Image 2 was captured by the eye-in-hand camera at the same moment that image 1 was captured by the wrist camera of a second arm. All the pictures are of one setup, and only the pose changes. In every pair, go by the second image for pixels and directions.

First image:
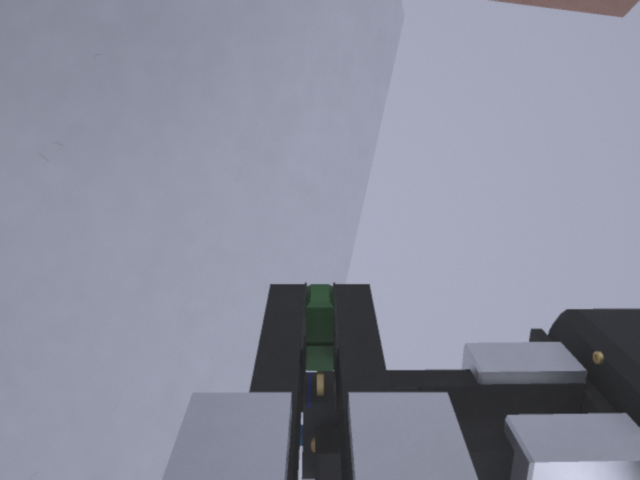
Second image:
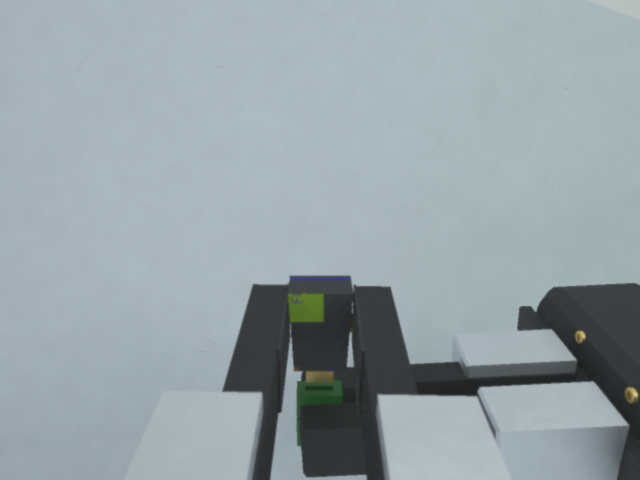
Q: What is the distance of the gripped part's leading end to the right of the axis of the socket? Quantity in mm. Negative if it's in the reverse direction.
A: 0
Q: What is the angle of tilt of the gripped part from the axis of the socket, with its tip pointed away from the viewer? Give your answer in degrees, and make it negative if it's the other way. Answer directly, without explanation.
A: 0
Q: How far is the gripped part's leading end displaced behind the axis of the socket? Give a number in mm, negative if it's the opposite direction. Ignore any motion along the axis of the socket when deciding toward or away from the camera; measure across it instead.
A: 0

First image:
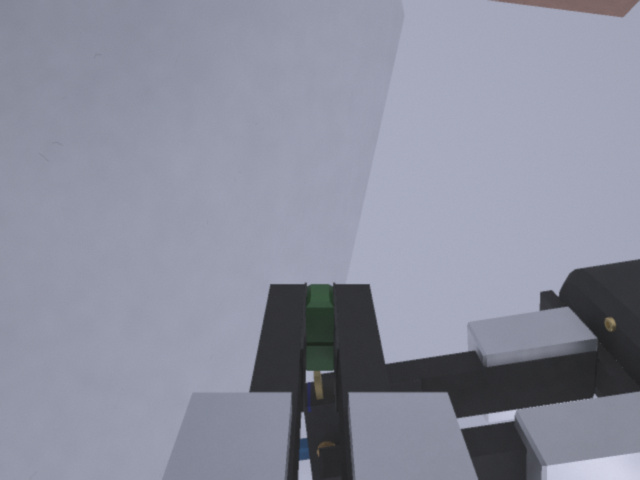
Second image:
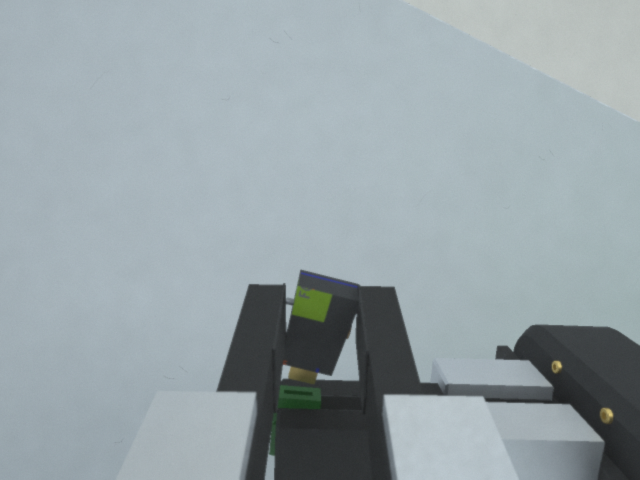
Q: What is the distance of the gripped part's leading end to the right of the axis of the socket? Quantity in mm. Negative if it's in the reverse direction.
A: 1
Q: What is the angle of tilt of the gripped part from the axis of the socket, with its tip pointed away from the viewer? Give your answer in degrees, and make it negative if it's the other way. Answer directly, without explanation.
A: 8
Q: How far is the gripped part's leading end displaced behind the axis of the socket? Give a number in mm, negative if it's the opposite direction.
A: 1
